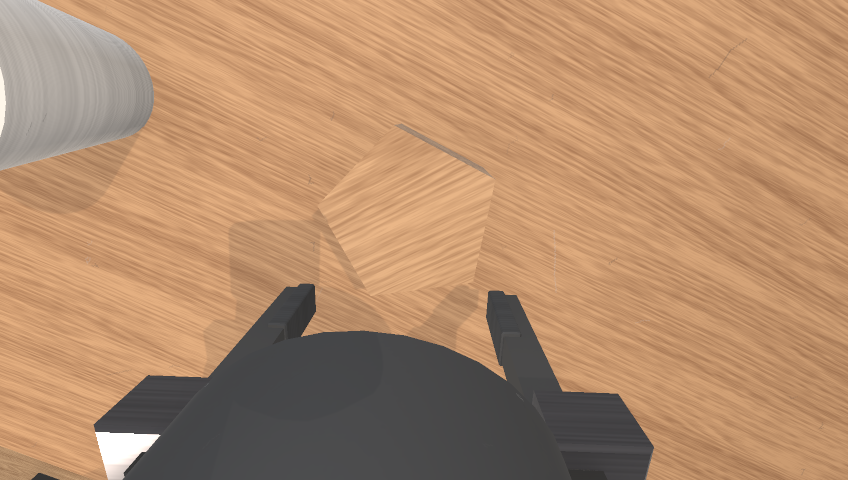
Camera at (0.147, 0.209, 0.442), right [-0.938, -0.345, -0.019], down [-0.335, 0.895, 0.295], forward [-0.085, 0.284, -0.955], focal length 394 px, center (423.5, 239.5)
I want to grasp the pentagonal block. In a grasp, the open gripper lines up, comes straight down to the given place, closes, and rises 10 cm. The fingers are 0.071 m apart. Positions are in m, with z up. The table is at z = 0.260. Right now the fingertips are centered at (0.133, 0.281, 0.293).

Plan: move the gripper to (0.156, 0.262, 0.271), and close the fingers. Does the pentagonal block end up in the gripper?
No.

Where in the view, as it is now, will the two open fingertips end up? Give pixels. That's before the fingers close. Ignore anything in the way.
(291, 223) and (449, 229)

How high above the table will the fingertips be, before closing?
0.011 m

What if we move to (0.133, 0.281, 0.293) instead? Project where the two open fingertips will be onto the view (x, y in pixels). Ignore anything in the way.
(315, 297) and (487, 304)

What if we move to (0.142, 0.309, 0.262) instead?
(302, 312) and (442, 317)

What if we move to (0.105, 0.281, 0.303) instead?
(377, 331) and (556, 338)

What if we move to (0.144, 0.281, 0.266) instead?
(310, 266) and (458, 271)

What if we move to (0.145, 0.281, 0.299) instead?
(283, 294) and (461, 301)
